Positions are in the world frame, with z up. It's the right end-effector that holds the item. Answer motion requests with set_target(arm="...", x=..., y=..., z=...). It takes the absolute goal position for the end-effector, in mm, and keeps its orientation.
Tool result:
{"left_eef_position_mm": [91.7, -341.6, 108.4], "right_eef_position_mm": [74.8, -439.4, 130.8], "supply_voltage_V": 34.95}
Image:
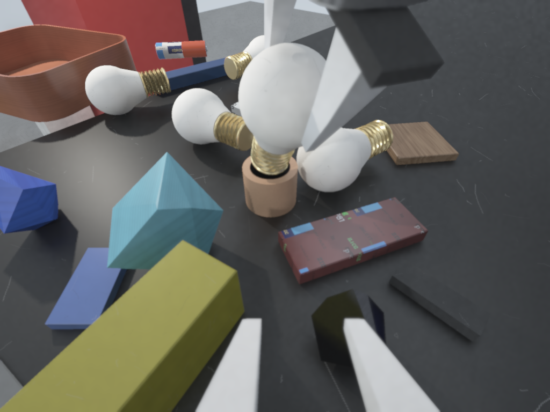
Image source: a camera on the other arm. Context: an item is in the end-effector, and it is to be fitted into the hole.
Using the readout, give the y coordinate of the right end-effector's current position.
-439.4
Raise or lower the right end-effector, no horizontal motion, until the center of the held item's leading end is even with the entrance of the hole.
set_target(arm="right", x=74.8, y=-439.4, z=124.0)
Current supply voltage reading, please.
34.95 V
